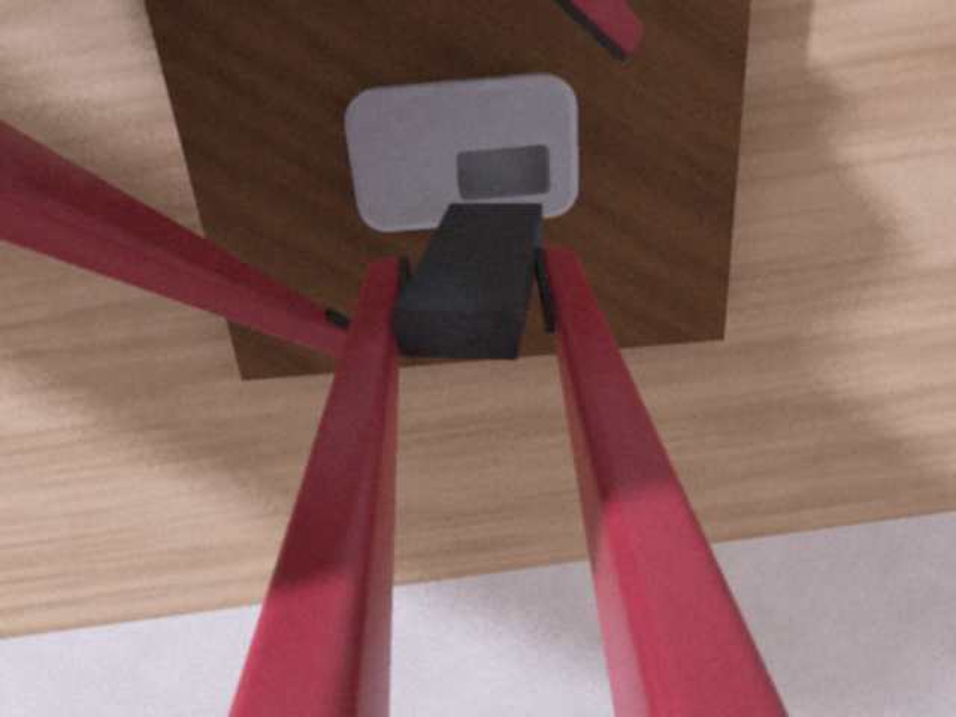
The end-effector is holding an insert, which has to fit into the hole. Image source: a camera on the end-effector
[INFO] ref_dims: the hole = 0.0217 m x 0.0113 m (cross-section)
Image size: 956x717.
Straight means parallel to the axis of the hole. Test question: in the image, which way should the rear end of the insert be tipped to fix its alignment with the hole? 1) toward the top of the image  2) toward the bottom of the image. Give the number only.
1

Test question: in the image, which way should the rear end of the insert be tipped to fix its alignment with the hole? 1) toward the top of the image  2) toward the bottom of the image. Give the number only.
1

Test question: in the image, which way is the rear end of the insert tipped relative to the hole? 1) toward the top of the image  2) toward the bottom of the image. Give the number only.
2

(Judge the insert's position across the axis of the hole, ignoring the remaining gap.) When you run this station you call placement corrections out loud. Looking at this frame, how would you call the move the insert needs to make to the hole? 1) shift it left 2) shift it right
2

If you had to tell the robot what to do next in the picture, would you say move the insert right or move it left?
I'd say move it right.

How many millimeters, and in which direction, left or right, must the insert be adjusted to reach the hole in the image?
2.9 mm, right

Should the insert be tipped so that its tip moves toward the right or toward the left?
Its tip should move toward the left.

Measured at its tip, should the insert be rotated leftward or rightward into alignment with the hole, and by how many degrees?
Leftward, 11°

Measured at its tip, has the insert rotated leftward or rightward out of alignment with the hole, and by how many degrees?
Rightward, 11°

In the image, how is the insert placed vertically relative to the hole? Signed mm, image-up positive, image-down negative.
-5.3 mm
